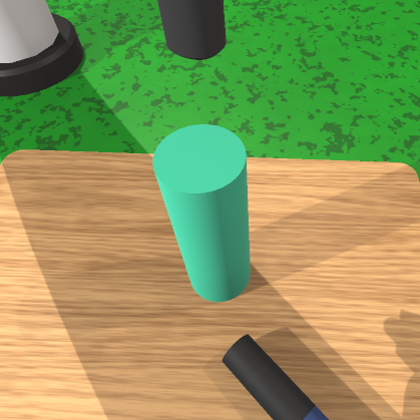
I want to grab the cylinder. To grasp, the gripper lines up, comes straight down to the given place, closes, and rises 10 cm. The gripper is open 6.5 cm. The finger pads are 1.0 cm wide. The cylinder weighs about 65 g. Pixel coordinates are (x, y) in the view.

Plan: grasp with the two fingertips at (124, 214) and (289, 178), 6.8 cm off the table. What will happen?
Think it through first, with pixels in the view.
Way in: clear.
The fingers overlap it by 2.3 cm from their tips.
Width at the pads: 3.1 cm
Once gripped, the pads press on it head-on.
Weight: about 65 g
Center of mass: (212, 227), 0.0 cm horizontally from the middle of where it's gripped
The pads can hold that.
Answer: It's held firmly, and lifts cleanly.
